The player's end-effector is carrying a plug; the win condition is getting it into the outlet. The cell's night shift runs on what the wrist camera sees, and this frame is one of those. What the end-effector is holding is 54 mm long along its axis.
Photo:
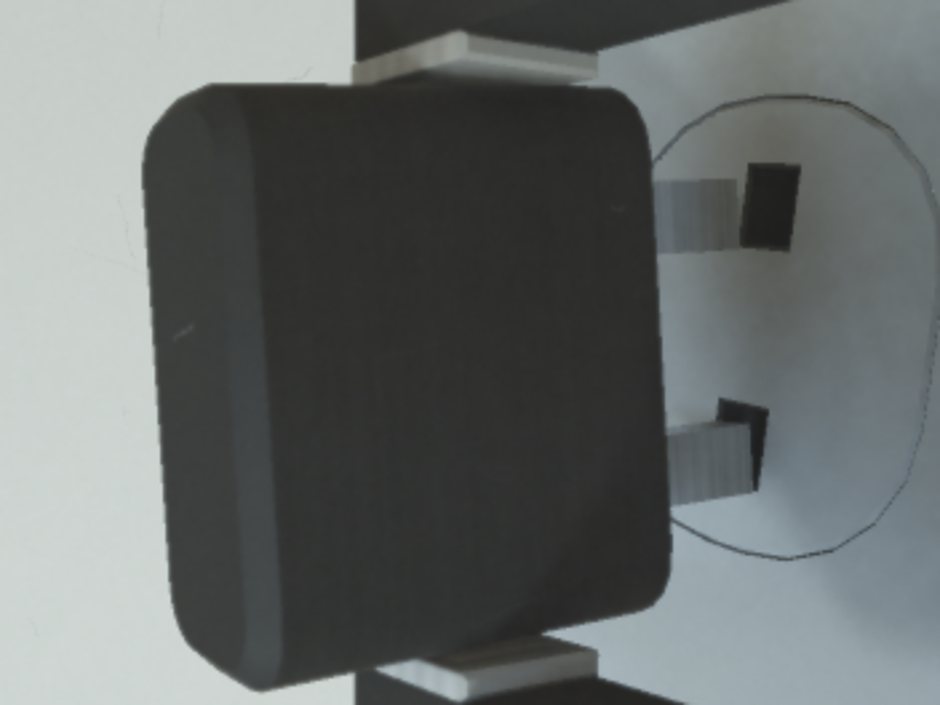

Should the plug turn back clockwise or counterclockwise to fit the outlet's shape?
clockwise

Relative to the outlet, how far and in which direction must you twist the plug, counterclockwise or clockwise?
Twist it 8° clockwise.

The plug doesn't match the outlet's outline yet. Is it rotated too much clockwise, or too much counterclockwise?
It's rotated too much counterclockwise.

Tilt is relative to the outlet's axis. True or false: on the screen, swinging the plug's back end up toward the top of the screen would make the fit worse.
False

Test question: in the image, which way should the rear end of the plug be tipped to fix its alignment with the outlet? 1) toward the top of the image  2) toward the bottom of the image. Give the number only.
1

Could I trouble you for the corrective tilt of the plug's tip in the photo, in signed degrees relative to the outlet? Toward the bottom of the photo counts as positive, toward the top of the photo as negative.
+4°

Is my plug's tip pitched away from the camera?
No.

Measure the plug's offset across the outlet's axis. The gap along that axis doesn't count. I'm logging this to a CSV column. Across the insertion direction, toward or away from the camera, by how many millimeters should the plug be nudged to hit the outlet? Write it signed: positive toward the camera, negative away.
0.6

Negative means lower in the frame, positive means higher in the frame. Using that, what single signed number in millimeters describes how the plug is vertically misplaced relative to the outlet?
-0.8 mm

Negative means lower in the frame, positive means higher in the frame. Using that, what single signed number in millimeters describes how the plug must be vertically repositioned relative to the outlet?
+0.8 mm
